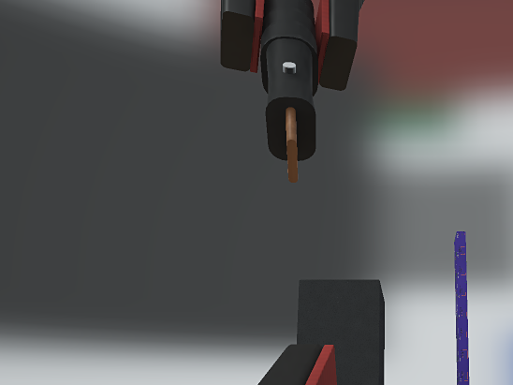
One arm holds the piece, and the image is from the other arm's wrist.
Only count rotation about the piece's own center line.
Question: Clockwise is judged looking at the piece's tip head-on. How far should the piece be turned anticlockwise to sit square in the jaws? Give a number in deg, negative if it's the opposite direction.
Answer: -9
